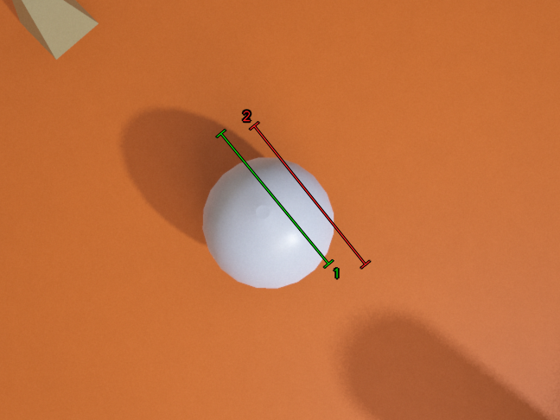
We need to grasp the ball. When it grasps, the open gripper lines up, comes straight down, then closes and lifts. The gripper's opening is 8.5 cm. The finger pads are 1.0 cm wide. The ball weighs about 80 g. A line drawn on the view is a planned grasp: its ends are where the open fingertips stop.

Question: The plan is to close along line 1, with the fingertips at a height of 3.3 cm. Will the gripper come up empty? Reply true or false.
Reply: false
